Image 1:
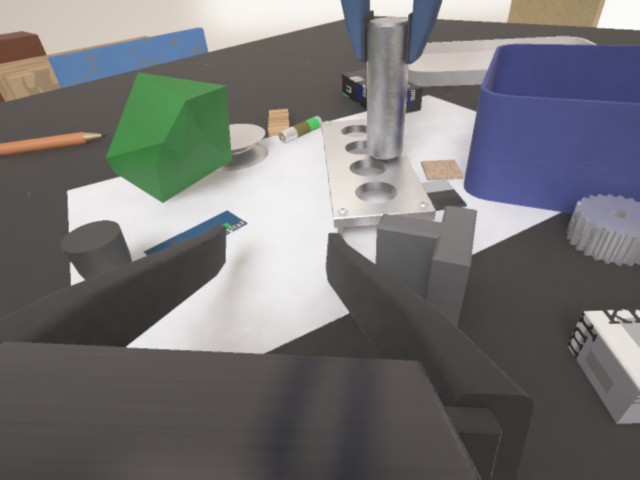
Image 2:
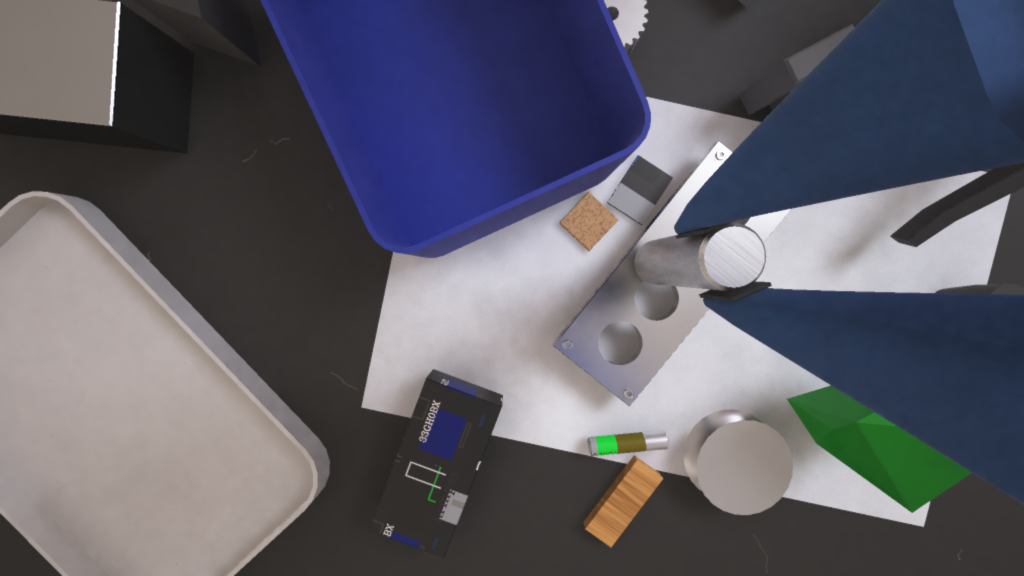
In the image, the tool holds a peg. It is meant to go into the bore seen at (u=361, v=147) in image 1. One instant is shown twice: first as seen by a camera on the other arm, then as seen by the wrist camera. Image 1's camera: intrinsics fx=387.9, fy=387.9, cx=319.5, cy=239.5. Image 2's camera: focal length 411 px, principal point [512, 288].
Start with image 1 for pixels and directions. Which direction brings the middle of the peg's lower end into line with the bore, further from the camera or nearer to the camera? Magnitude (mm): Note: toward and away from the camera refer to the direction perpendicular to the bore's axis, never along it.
12 mm further
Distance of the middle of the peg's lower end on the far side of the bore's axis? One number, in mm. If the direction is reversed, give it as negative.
-12
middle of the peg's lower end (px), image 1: [384, 152]
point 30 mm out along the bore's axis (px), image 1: [361, 104]
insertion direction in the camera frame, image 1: [0.06, 0.80, 0.60]
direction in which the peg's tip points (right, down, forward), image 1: [0.06, 0.80, 0.60]
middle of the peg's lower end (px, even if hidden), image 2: [655, 262]
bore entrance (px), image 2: [656, 298]
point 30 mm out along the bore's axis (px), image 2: [679, 302]
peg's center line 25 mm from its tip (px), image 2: [674, 261]
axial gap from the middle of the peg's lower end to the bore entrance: 1 mm
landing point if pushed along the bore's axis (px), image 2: [654, 262]
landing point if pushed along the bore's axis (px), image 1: [384, 154]
